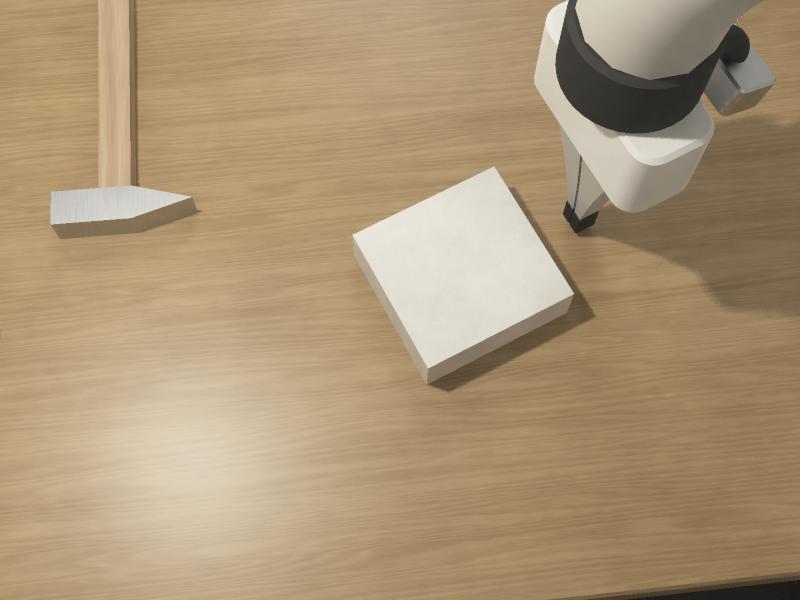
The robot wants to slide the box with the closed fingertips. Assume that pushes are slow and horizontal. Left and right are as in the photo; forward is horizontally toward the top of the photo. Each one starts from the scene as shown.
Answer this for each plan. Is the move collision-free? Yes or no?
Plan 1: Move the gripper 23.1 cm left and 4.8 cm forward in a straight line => No
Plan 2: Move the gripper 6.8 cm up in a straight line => Yes
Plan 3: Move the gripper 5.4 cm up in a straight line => Yes
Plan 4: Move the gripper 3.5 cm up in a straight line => Yes
